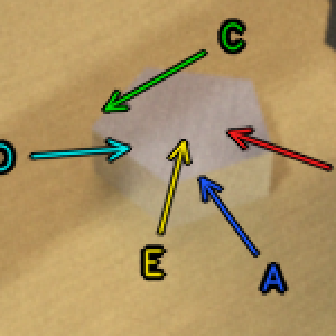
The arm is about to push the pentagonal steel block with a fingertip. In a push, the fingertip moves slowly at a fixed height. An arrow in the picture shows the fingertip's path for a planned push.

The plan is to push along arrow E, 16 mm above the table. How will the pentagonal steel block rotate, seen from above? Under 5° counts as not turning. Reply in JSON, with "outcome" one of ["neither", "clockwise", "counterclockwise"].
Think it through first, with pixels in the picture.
The push goes from (160, 232) to (183, 142).
In the picture, it goes mostly up.
The center of mass is at (185, 142). Projected to the push's height, it's at (185, 133).
The push's line passes through the center of mass.
Pushing up, through the center of mass, slides it with almost no turn.
Answer: {"outcome": "neither"}
